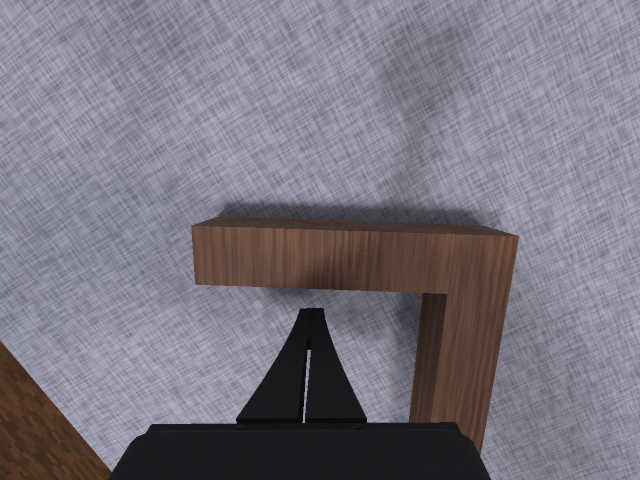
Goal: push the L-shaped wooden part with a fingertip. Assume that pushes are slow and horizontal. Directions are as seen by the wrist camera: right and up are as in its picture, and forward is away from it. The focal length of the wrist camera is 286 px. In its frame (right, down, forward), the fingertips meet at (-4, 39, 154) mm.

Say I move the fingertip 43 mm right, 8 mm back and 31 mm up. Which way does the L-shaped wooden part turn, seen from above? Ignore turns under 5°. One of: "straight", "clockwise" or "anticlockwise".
clockwise
